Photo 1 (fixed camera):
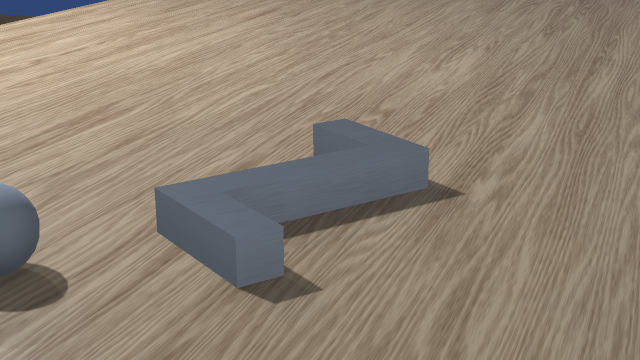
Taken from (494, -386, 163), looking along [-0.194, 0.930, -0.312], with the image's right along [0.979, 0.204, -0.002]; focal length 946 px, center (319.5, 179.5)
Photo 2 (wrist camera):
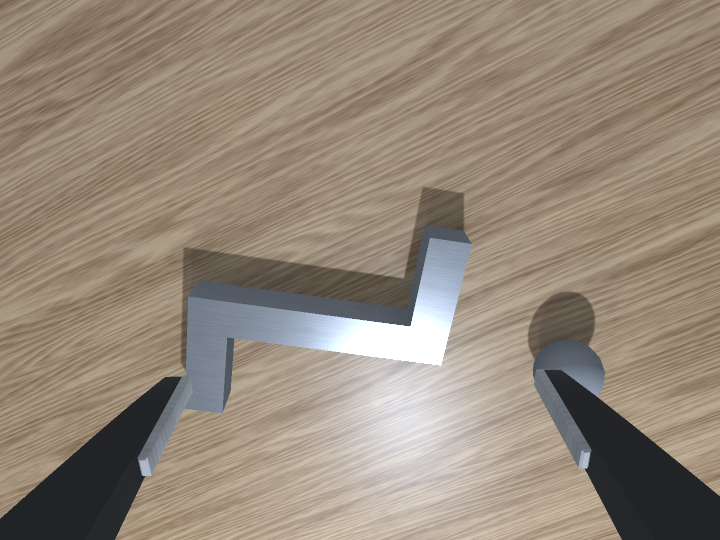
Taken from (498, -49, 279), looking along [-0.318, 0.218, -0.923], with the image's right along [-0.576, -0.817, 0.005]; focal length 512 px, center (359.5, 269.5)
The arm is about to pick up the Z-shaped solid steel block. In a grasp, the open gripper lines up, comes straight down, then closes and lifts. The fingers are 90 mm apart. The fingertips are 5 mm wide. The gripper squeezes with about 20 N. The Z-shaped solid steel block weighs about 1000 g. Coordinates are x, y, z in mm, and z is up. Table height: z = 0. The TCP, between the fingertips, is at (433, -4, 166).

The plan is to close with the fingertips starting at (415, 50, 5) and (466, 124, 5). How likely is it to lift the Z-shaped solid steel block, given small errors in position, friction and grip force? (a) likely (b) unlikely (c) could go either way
b
